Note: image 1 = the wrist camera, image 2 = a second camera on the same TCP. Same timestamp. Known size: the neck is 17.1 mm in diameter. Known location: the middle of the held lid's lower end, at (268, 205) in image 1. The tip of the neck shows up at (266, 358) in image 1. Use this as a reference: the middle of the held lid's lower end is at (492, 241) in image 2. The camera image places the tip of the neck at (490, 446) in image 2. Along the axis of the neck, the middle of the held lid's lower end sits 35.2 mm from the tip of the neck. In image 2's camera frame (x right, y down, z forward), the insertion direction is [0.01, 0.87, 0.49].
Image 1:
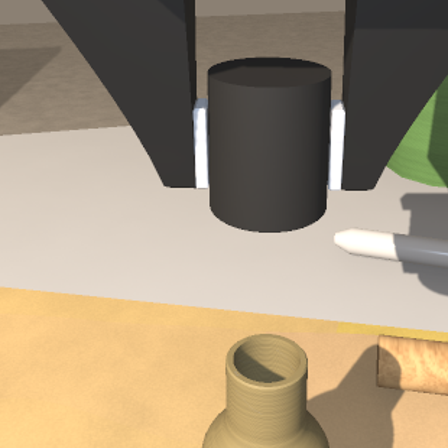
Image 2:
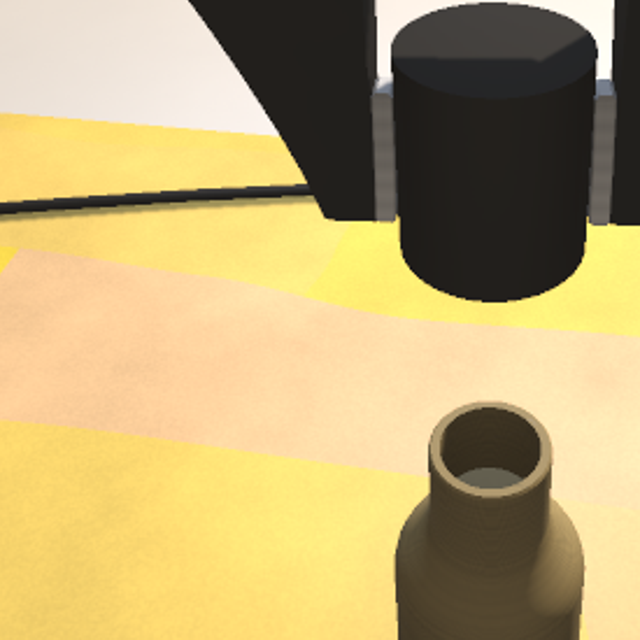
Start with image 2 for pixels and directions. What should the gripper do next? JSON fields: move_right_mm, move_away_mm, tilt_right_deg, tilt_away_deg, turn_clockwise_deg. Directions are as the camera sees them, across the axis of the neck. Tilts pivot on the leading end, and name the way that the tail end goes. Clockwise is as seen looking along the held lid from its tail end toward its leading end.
{"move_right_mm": 0.0, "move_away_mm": -0.3, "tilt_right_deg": 0, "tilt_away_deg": 0, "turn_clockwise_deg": 0}

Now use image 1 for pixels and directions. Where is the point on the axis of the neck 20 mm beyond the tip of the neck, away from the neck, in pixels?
(267, 274)

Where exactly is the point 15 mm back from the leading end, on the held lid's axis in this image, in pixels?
(268, 131)

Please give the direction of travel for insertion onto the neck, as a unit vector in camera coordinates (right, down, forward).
[0.00, 0.96, 0.29]

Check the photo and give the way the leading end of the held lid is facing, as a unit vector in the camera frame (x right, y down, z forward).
[0.00, 0.96, 0.29]

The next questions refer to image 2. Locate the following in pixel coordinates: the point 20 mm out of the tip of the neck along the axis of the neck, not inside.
(491, 337)

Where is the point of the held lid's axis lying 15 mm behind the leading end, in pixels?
(493, 136)

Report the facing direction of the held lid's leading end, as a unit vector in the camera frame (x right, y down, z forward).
[0.01, 0.87, 0.49]

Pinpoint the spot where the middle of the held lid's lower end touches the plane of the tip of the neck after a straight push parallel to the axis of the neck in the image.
(490, 444)

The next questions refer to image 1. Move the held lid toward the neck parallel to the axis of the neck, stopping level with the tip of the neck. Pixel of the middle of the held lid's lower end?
(266, 359)

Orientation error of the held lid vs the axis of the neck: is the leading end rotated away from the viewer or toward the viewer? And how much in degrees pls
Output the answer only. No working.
0 degrees
